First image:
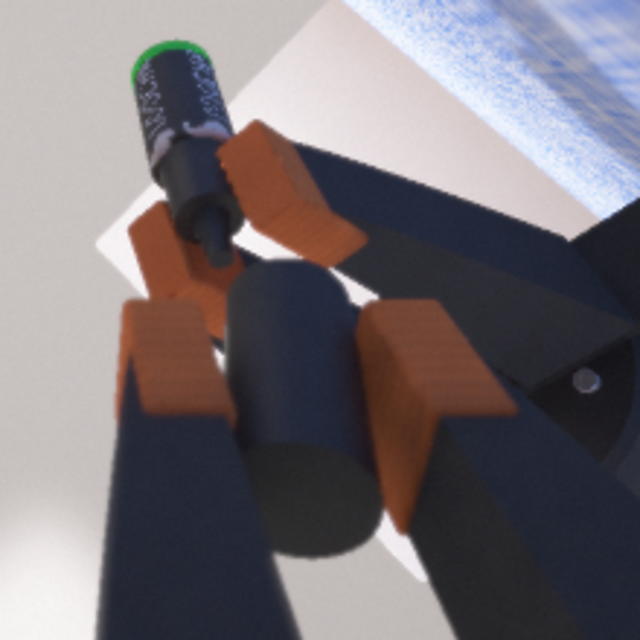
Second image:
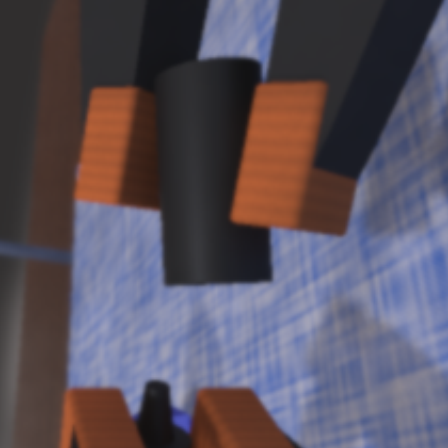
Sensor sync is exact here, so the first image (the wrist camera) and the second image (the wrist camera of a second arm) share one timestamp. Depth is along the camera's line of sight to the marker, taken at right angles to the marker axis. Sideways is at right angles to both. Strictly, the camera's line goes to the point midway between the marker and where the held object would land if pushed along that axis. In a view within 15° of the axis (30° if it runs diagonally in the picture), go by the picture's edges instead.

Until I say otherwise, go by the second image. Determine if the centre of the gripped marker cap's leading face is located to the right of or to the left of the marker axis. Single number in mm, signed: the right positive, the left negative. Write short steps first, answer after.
Leading end at (216, 284), marker at (157, 385)
Gap along the axis ≈ 17.6 mm
Pushed straight on, it lands at (208, 379)
Its miss has a component of 50.9 px to the right
Scale that way ≈ 6.03 px/mm
Offset = 50.9 / 6.03 = 8.4 mm
Final answer: +8.4

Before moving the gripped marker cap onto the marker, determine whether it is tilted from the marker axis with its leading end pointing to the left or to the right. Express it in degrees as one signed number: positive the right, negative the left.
+6

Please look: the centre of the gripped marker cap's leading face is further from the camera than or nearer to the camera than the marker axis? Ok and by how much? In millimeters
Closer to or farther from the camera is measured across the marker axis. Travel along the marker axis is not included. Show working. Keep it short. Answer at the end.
The second image: leading end at (216, 284), marker at (157, 385)
The first image: leading end at (287, 306), marker at (221, 260)
Let g be the gap along the axis, d the offset away from the second image's camera, and s the offset to the right in the second image
s ≈ 8.4 mm
In the second image it looks 17.9 mm out along the axis: 0.91 g + 0.42 d - 0.02 s = 17.9
In the first image it looks 8.5 mm out along the axis: 0.73 g - 0.67 d - 0.14 s = 8.5
Solving: g = 17.6 mm, d = 4.8 mm
Final answer: 4.8 mm further

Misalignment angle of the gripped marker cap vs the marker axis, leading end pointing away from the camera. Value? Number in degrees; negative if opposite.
-17
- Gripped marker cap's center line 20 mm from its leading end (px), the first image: (293, 401)
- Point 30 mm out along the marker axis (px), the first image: (262, 414)
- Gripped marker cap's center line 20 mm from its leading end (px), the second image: (211, 167)
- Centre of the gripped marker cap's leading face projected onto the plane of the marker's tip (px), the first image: (259, 223)

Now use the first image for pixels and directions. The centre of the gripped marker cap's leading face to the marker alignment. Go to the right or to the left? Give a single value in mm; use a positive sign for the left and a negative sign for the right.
+7.5
